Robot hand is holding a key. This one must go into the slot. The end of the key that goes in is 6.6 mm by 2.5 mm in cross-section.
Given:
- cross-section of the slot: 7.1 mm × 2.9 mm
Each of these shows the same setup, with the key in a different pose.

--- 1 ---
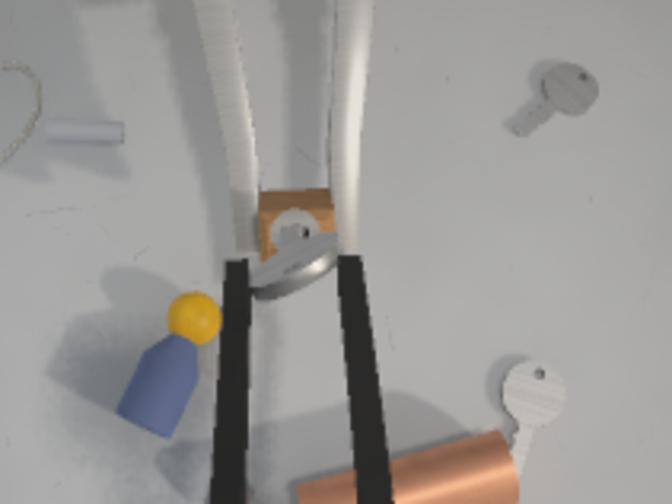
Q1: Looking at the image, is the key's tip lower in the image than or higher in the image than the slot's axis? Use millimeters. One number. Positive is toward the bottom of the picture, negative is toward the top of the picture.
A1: -2.6
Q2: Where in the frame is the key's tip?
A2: (294, 229)

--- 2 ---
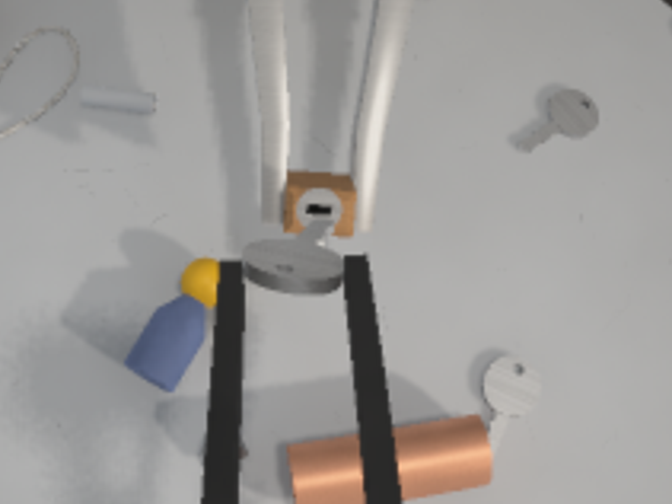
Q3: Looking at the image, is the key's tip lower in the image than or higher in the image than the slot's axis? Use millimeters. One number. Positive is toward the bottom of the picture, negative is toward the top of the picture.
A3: -3.4
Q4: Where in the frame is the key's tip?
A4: (327, 223)

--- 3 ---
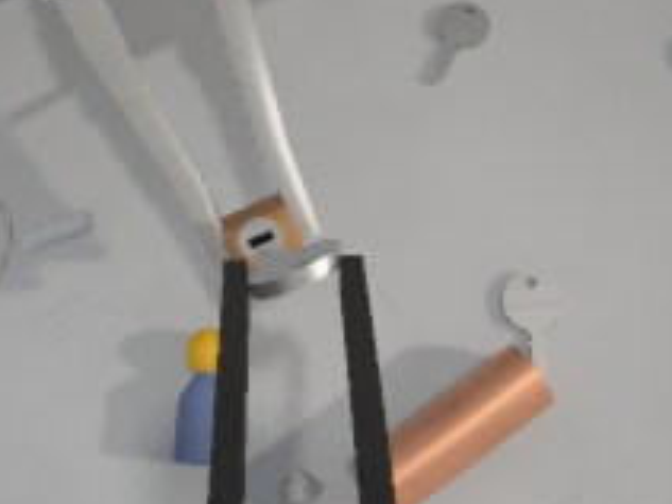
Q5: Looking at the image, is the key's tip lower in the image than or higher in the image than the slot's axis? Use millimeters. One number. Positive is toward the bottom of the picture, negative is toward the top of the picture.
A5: -2.2
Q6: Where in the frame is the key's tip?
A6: (264, 253)

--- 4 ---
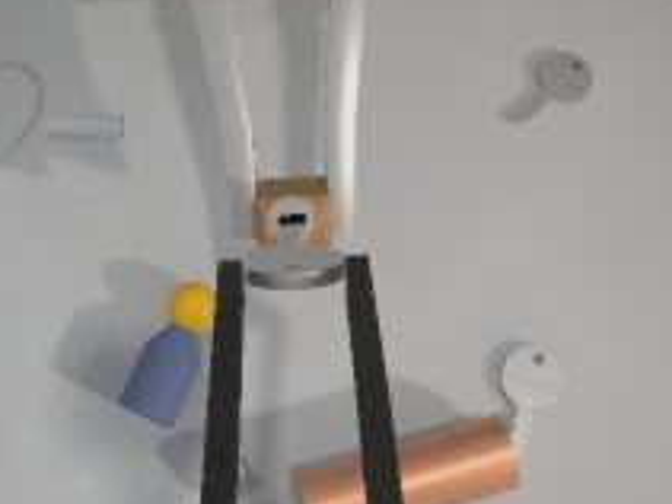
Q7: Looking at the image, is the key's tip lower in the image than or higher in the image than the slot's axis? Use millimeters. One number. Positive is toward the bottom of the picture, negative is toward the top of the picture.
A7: 0.1
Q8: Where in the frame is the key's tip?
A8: (292, 229)

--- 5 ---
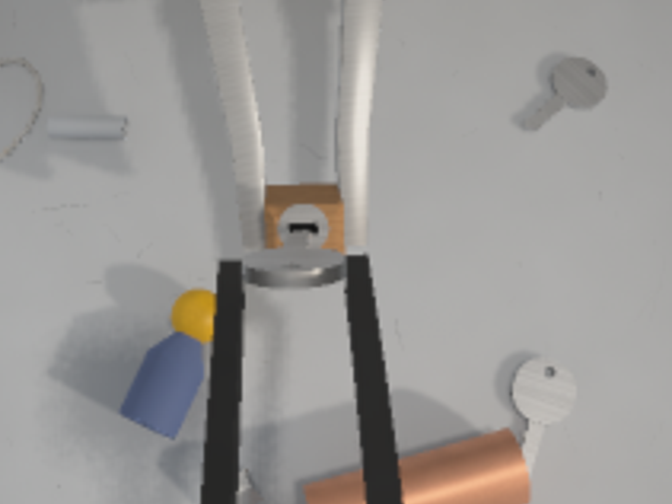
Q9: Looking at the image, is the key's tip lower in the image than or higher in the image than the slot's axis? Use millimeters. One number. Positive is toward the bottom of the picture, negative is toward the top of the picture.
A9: 1.2
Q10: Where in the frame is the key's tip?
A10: (303, 235)

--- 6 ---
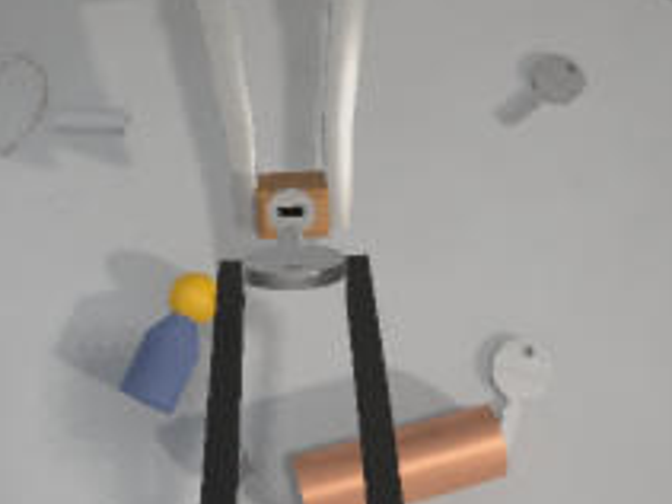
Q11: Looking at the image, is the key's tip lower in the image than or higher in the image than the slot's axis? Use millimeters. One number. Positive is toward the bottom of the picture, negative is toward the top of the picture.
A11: 0.0
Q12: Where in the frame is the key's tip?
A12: (292, 229)

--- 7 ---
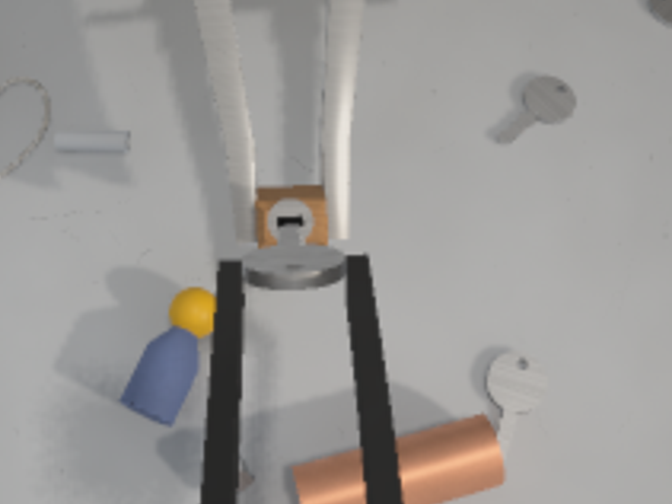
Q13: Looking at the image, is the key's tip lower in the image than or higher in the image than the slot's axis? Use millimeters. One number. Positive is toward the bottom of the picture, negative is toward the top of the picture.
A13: -2.8
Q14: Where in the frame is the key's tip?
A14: (292, 229)

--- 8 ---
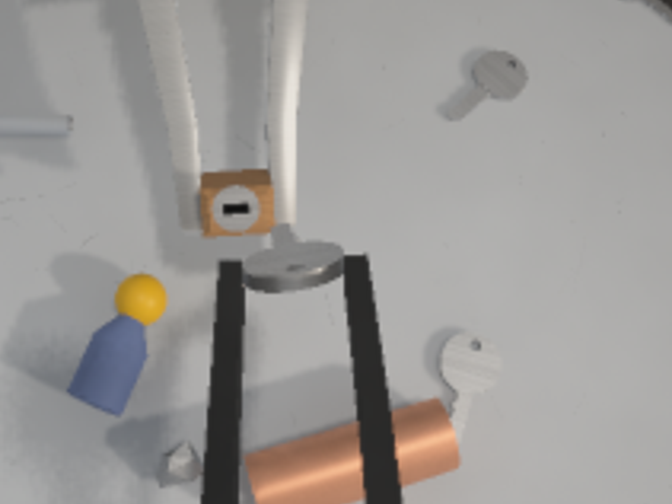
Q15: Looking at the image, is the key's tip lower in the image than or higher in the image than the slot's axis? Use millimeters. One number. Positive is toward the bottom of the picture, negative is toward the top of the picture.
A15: 0.5
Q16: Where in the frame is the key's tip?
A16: (283, 228)
